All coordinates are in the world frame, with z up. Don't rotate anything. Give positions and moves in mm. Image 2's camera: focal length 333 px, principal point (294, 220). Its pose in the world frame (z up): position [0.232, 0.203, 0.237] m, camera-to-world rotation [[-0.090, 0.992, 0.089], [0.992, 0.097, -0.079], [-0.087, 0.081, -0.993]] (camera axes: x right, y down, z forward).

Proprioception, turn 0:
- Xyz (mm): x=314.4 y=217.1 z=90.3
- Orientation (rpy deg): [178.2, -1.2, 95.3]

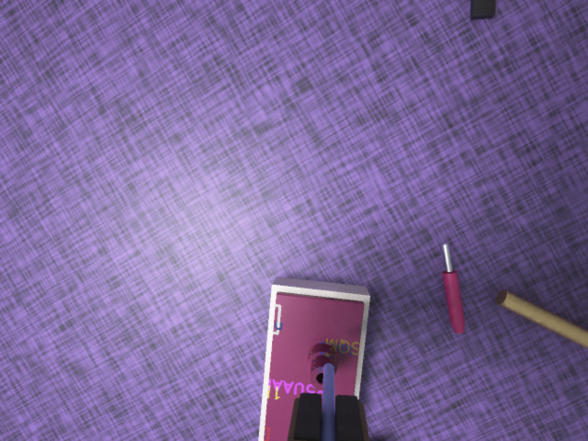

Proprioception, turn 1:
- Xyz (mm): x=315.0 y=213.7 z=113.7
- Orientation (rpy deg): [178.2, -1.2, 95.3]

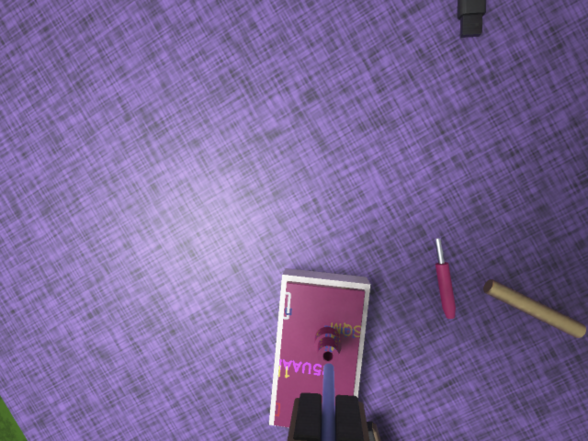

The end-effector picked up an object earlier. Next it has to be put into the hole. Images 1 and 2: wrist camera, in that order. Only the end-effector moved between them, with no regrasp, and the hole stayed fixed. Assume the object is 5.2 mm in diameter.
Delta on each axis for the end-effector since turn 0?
x=0.6 y=-3.4 z=23.4
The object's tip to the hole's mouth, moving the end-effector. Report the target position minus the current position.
x=9.3 y=1.0 z=-30.5
